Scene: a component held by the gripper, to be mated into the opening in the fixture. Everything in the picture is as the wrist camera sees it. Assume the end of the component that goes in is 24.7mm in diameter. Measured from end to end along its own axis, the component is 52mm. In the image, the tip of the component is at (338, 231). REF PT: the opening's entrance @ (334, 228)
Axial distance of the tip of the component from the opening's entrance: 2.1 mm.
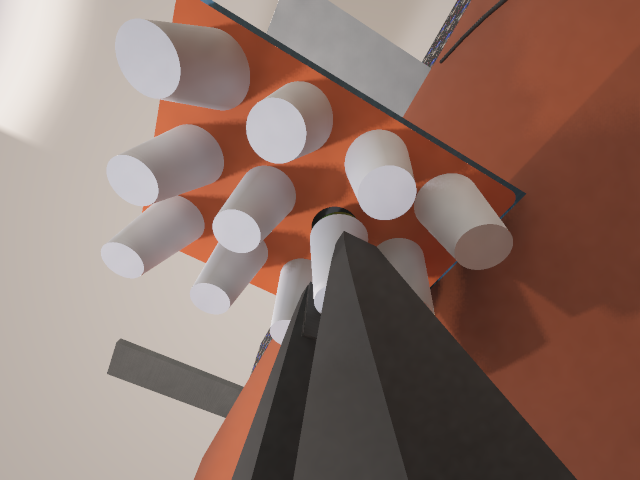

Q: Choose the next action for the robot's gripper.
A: Tilt the component's back end 3.0 degrees left and 3.2 degrees to the near side, pivoting on its tip. Shift the component 2.2 mm left. Then guide it straight in.
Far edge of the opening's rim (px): (332, 248)
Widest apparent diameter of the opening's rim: 48 px
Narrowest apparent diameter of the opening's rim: 42 px
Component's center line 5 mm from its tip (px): (338, 235)
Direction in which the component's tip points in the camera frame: [0.06, -0.54, 0.84]
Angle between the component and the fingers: 0.3 degrees
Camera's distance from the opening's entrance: 14.4 cm
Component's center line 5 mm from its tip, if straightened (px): (338, 235)
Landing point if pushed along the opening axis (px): (338, 229)
